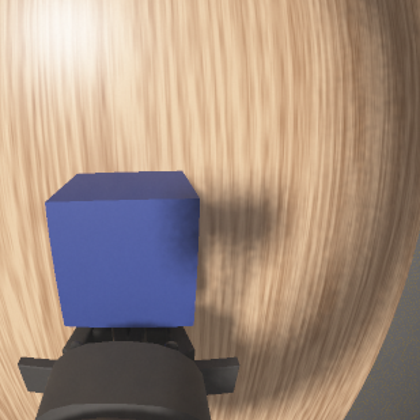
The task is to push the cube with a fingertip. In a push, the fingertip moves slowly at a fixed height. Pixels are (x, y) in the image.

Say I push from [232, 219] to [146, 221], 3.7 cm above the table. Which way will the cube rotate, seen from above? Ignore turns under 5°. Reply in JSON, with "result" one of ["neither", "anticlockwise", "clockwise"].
{"result": "anticlockwise"}
